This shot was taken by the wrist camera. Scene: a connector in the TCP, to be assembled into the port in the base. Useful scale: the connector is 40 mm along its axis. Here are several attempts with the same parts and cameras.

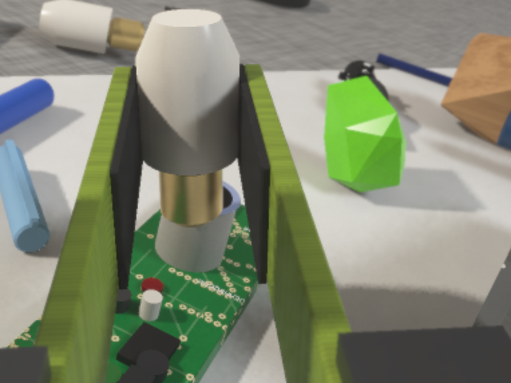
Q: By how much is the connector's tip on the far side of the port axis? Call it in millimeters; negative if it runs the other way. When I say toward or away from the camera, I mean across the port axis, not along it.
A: -11.6

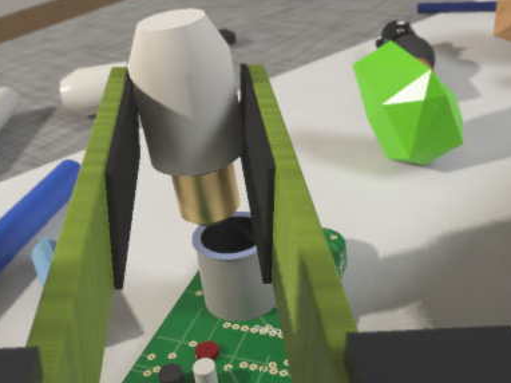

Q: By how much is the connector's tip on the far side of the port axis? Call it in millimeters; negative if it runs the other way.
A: 2.2

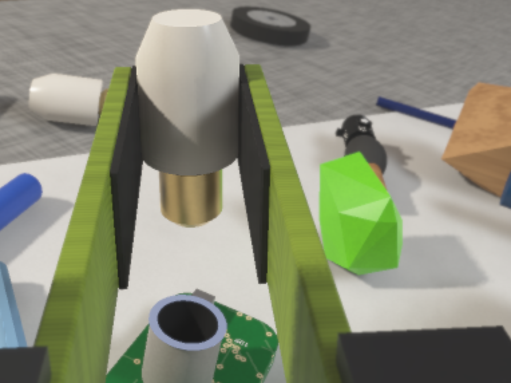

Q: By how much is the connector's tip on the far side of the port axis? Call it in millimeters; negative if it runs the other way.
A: 2.3

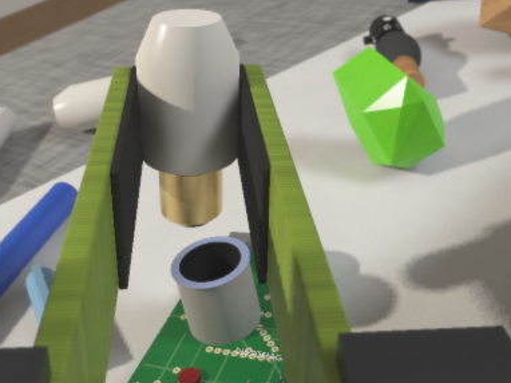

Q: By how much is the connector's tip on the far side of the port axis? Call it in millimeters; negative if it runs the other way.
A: 1.3

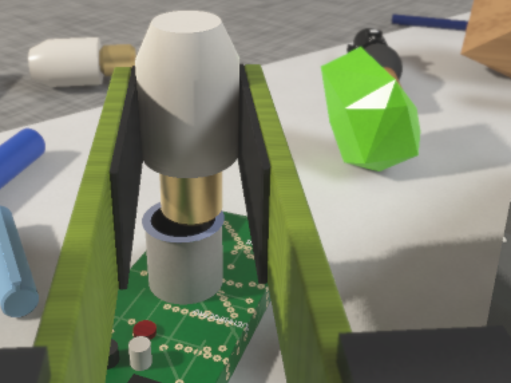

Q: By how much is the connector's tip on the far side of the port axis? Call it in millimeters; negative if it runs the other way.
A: 0.2

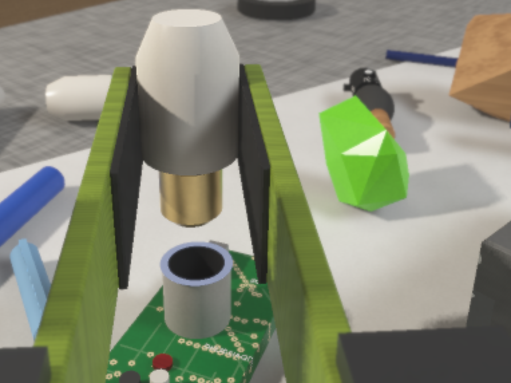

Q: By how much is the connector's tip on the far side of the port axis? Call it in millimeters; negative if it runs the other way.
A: -11.6

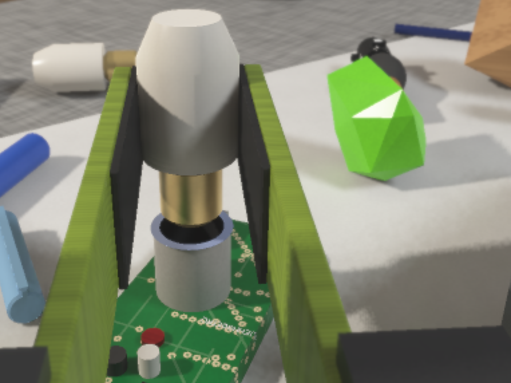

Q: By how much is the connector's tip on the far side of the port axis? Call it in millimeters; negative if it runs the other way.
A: 0.0

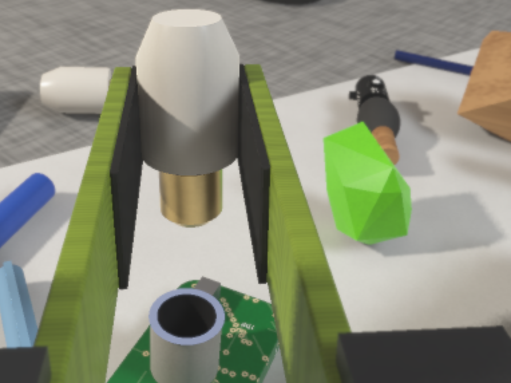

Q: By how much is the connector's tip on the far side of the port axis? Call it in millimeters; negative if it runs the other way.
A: 0.0
